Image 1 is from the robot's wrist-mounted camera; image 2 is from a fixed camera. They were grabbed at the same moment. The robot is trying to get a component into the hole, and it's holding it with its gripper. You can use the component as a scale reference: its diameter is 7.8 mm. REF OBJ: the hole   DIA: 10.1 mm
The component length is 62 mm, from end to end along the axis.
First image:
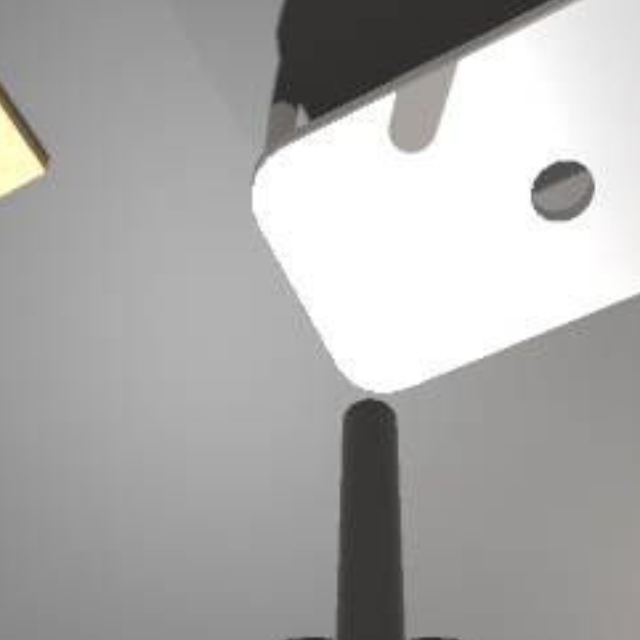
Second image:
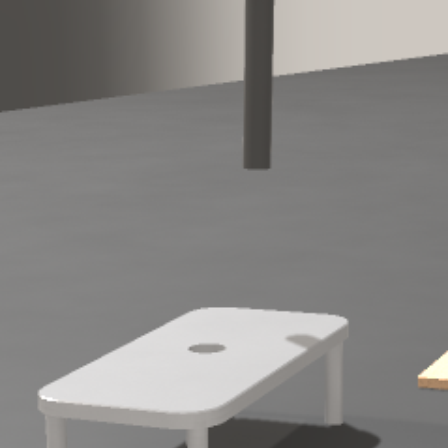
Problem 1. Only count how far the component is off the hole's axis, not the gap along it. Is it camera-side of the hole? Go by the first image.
No.

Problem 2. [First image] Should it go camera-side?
Yes.

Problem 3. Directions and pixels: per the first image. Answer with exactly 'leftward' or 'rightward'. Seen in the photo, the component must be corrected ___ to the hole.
rightward

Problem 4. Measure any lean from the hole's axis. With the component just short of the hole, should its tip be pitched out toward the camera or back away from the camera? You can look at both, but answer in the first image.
Out toward the camera

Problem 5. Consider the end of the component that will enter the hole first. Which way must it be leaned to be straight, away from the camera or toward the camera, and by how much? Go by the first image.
Toward the camera, 2°
